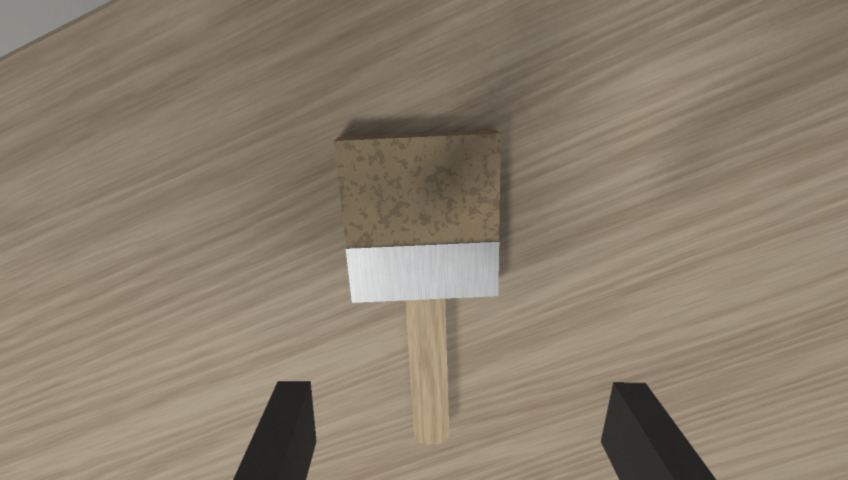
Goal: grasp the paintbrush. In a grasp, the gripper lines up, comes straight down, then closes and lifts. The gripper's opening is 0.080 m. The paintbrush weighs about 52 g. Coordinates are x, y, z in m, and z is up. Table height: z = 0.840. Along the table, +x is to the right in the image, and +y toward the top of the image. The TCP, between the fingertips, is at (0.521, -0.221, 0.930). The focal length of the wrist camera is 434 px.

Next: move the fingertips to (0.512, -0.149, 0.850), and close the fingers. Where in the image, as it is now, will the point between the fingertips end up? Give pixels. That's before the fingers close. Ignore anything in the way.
(424, 113)

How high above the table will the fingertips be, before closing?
0.010 m

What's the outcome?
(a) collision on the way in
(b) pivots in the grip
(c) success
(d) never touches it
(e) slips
e

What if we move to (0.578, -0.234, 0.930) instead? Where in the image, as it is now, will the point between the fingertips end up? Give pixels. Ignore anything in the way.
(660, 442)

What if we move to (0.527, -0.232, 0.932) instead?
(484, 447)

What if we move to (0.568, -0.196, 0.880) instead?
(582, 255)
